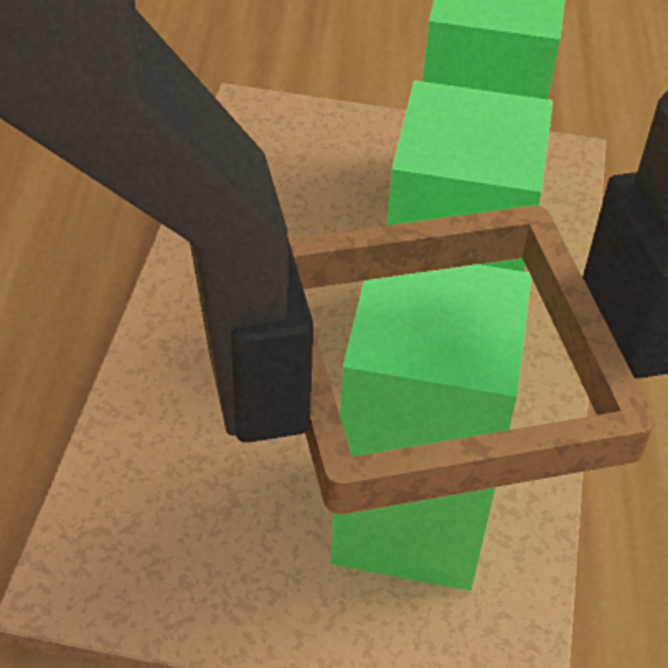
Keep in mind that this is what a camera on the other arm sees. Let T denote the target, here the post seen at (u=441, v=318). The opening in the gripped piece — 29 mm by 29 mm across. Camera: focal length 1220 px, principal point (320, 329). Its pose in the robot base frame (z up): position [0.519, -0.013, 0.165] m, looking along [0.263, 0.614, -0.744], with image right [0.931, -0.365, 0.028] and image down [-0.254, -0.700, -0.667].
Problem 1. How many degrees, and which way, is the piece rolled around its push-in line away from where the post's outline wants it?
24° counterclockwise.
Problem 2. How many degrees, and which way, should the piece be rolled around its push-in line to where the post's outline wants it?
24° clockwise.
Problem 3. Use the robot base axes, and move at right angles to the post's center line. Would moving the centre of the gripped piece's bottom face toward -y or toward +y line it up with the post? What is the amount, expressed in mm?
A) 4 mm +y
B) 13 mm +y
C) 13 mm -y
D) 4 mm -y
B
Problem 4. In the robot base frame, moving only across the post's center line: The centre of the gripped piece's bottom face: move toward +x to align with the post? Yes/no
Yes
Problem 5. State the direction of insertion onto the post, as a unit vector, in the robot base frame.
[0.00, 0.00, -1.00]
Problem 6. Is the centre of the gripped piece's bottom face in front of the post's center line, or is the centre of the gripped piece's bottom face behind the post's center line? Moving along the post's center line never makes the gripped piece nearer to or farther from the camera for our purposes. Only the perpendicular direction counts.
In front
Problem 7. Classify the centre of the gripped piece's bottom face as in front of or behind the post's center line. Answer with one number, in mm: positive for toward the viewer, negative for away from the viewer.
15
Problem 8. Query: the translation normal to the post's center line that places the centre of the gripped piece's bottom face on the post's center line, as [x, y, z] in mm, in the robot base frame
[6.9, 13.3, 0.0]
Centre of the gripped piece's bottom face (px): (443, 363)
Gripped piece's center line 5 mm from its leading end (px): (447, 334)
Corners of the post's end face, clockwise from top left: (372, 247), (532, 273), (517, 396), (342, 366)
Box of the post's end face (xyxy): [342, 247, 532, 396]
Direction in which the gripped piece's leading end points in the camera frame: [-0.03, 0.67, 0.74]
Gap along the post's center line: 9 mm
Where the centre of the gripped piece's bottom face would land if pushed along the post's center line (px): (435, 410)
